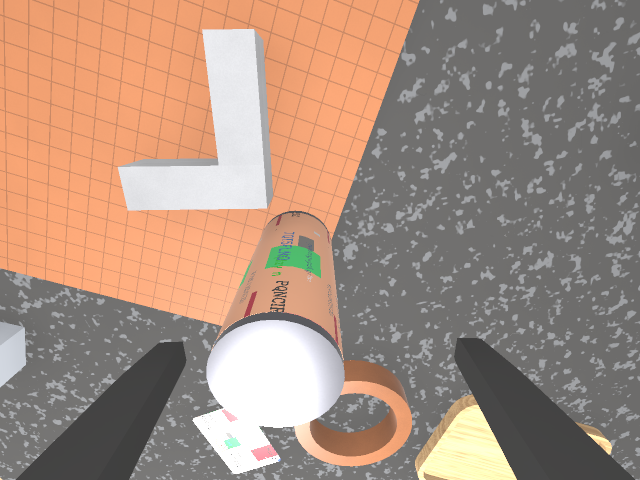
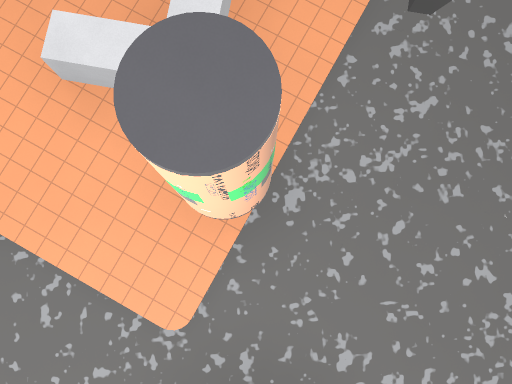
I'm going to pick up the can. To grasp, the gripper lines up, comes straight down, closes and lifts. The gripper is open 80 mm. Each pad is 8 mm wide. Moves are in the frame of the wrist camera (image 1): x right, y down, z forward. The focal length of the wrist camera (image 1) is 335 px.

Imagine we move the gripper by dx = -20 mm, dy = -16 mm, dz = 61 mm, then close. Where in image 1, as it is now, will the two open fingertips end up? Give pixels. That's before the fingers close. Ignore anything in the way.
(195, 275) and (362, 273)

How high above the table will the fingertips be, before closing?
91 mm

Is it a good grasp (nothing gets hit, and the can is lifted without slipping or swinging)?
No.

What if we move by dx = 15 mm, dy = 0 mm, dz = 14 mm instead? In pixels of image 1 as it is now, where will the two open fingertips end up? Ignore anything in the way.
(245, 337) and (484, 334)

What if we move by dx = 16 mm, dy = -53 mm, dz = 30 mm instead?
(256, 187) and (464, 185)

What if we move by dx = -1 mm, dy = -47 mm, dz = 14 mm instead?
(198, 196) and (436, 194)

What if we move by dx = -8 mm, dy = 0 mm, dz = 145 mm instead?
(254, 284) and (364, 283)
